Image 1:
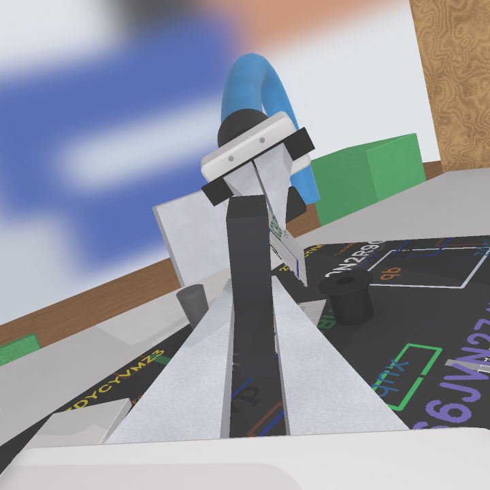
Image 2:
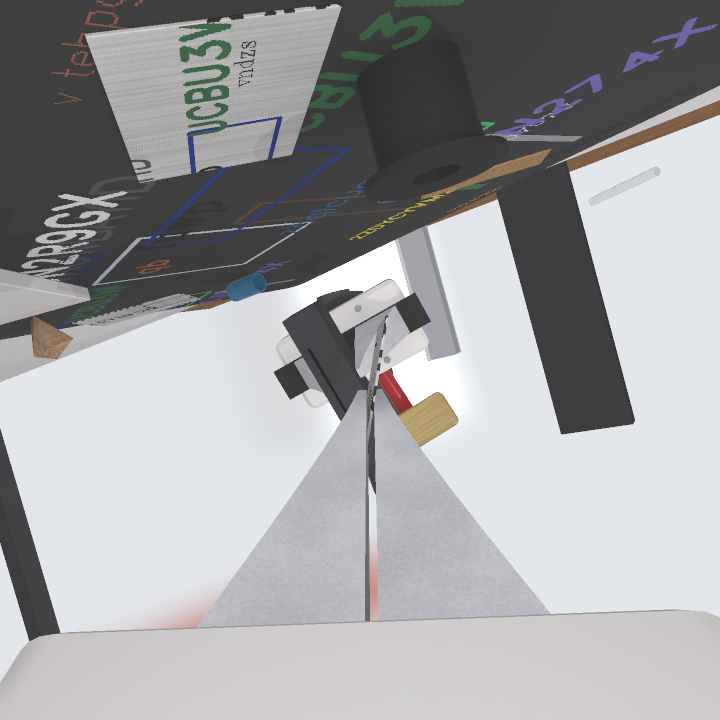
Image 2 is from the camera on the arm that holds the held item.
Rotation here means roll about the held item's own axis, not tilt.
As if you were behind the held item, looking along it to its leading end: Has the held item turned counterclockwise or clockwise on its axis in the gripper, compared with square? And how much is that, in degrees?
Clockwise, 12°
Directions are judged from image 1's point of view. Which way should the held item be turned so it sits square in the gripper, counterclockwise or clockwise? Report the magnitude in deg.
Clockwise, 12°
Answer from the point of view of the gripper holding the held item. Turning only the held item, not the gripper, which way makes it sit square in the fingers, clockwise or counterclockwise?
Counterclockwise
